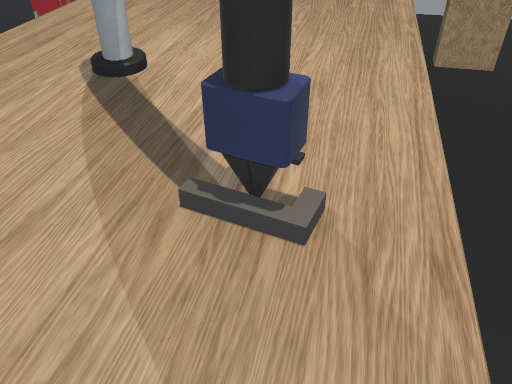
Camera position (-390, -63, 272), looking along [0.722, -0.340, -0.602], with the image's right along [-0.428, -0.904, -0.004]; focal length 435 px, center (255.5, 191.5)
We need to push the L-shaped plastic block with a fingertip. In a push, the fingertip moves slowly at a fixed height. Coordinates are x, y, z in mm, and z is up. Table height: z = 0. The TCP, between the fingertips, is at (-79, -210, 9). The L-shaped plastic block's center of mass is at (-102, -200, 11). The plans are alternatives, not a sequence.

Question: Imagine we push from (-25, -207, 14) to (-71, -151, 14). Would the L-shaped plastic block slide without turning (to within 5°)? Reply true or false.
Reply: false

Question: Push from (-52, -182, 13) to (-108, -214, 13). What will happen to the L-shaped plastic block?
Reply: It slides along with almost no turn.

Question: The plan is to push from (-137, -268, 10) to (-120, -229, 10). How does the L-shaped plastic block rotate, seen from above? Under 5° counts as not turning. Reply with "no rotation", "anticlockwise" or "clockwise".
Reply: no rotation

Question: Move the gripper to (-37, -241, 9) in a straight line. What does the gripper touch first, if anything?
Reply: Nothing

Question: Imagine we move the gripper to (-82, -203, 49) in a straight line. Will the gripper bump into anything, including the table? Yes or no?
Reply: No

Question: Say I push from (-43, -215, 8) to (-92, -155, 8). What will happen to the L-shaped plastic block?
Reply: It slides, and turns counterclockwise by about 30° (seen from above).

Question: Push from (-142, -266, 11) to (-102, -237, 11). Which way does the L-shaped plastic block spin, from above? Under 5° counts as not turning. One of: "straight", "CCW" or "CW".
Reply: CCW

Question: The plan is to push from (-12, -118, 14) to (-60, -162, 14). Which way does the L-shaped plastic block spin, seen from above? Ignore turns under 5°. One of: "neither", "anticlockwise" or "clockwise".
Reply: neither

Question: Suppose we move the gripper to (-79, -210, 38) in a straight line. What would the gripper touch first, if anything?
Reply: Nothing
